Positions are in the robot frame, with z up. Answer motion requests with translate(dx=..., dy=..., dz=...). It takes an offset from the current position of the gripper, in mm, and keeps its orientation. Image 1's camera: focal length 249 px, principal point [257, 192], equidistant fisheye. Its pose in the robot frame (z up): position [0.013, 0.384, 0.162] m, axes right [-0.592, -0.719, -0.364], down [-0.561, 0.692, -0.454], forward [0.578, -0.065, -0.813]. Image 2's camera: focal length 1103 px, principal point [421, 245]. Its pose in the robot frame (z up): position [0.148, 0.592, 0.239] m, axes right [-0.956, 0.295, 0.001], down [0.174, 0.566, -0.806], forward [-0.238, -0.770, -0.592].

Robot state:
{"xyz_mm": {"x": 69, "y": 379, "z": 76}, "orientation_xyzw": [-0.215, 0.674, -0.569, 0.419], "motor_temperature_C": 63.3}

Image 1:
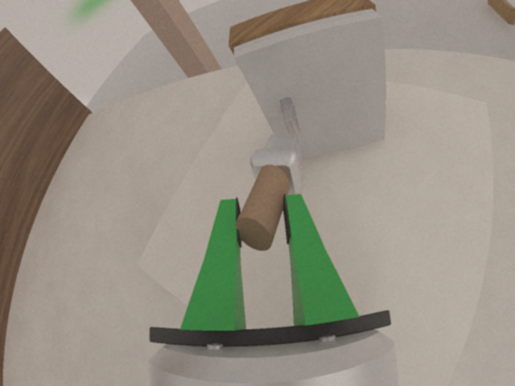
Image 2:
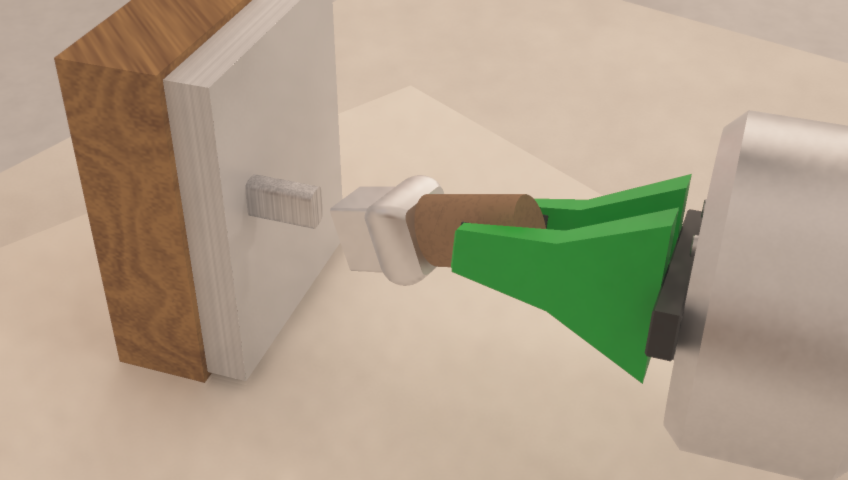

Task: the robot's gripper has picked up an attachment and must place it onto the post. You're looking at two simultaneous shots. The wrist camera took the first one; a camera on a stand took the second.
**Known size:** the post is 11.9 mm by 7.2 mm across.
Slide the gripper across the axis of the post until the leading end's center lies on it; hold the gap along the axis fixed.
translate(dx=-3, dy=-4, dz=0)
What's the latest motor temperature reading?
63.3 C
